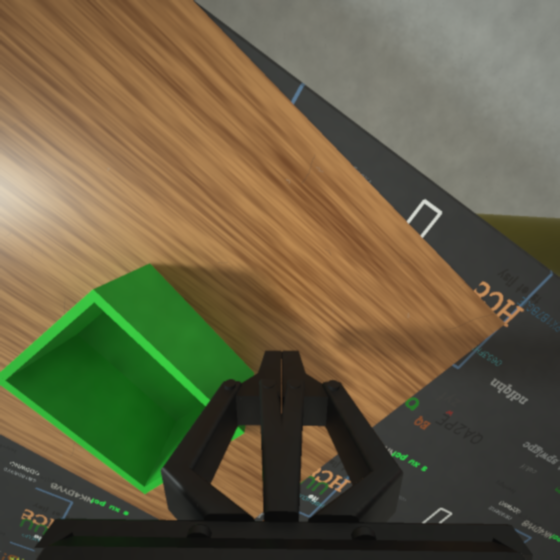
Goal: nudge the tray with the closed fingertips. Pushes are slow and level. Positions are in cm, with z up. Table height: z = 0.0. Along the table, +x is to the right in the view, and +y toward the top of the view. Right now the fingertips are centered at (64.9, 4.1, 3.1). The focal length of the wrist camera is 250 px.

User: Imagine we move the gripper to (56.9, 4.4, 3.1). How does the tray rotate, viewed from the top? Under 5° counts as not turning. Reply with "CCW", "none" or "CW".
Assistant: CCW

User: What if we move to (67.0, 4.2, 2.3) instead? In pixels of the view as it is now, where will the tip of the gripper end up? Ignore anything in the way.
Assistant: (321, 352)
